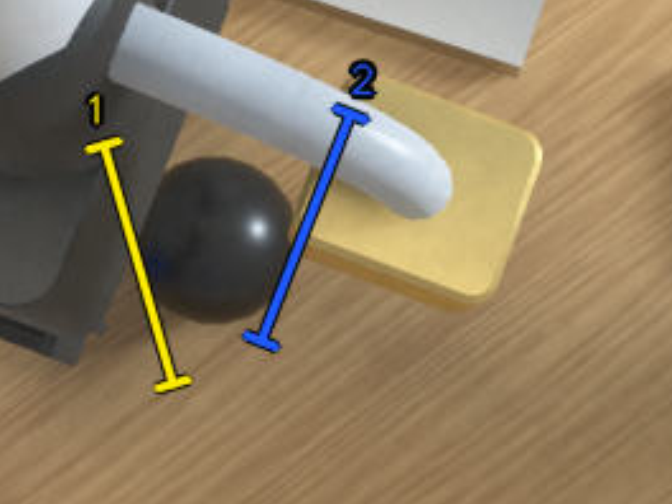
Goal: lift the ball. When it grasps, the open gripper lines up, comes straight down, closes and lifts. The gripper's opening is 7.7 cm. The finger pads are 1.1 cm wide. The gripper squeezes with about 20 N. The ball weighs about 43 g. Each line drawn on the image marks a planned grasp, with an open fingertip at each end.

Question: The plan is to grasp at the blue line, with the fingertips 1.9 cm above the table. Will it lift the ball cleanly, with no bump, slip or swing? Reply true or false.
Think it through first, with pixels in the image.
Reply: Open fingertips: [261, 341] and [350, 114]
Way in: clear.
The fingers overlap it by 2.4 cm from their tips.
They only catch its edge, so the first finger pushes it aside.
Answer: false
